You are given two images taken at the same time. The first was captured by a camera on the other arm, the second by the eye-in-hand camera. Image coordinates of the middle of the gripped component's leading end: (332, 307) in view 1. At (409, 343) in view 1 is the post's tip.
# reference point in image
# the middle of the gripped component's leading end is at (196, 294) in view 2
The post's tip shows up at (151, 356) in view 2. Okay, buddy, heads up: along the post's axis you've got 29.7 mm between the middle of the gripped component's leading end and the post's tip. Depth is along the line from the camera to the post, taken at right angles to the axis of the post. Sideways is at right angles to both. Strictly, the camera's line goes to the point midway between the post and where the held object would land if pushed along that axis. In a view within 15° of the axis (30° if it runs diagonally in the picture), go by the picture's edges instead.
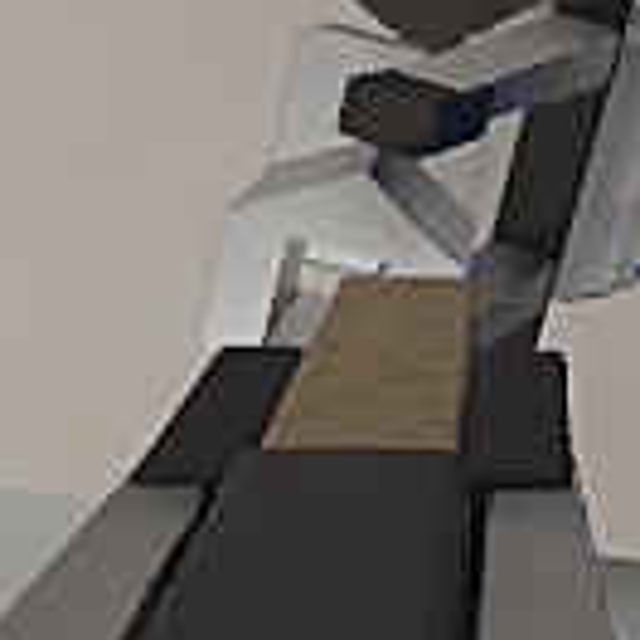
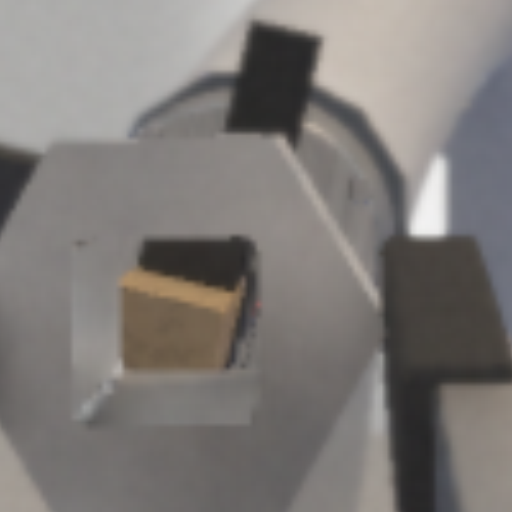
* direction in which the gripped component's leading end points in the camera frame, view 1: [0.00, 0.21, -0.98]
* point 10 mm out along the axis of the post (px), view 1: (416, 315)
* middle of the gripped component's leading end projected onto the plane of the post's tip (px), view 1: (293, 390)
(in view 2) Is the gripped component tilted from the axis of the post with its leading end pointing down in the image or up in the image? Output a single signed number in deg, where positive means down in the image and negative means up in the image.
0
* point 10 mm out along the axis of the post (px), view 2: (141, 370)
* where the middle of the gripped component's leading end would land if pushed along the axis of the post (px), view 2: (218, 266)
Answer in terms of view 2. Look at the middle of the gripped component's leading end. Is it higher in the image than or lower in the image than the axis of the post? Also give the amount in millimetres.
higher, 9.4 mm
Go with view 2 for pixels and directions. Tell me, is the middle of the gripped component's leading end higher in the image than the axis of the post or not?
yes
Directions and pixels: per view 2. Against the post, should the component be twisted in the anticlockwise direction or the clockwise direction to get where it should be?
clockwise
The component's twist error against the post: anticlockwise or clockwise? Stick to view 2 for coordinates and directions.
The twist error is anticlockwise.
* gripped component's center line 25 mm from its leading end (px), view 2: (169, 327)
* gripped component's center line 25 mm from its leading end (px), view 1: (356, 256)
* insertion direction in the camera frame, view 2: [0.04, 0.00, 1.00]
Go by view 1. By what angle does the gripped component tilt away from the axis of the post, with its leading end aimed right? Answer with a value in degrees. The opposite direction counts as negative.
0
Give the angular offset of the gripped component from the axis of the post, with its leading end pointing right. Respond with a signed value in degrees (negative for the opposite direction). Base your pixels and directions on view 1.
0
